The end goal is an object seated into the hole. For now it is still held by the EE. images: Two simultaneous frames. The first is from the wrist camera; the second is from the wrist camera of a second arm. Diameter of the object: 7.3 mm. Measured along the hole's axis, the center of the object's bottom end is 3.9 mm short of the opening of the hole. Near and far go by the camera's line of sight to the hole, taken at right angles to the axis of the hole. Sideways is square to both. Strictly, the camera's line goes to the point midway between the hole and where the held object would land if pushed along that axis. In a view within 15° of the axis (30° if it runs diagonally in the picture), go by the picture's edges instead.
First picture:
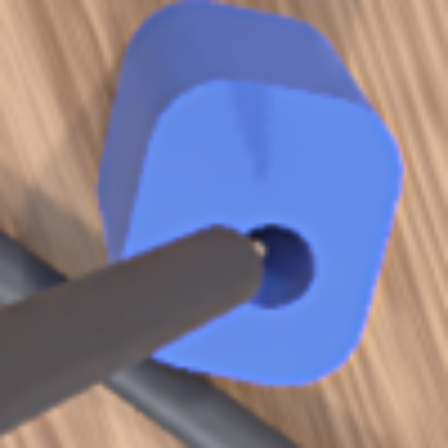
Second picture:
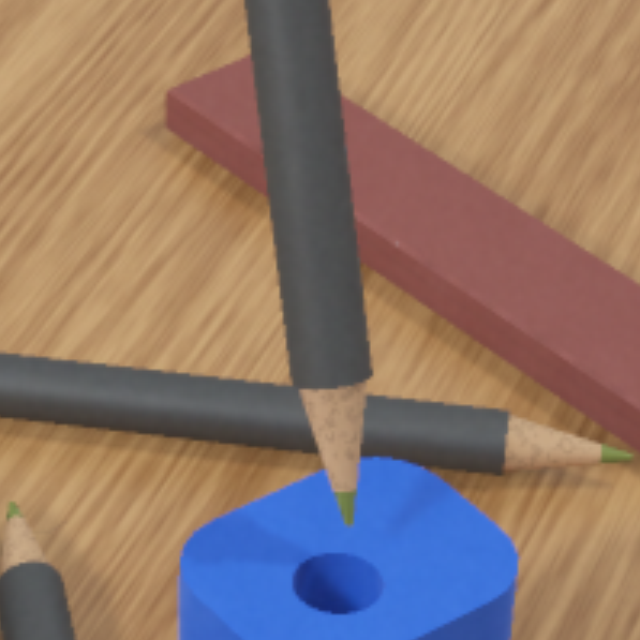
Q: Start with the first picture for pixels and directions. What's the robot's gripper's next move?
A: Swing the object's rear end 15.5° right and 18.8° to the far side, pivoting on its leading end. Move the object 3.5 mm to the far side. Then push it straight in.
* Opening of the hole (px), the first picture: (270, 266)
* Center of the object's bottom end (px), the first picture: (260, 248)
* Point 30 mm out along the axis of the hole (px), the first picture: (321, 395)
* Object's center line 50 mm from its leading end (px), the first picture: (83, 331)
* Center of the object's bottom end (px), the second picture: (349, 525)
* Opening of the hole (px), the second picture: (337, 583)
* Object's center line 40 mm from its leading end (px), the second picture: (297, 86)
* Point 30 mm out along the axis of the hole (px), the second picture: (353, 313)
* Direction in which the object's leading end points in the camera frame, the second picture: [0.13, 0.97, 0.22]
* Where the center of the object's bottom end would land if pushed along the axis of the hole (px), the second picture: (347, 558)
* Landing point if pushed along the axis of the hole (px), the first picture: (254, 234)
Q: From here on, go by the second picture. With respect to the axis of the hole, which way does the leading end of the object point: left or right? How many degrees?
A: Right, 9.6°
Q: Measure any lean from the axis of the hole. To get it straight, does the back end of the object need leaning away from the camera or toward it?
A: Toward the camera
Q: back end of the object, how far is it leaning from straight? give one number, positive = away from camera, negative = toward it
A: +22.3°
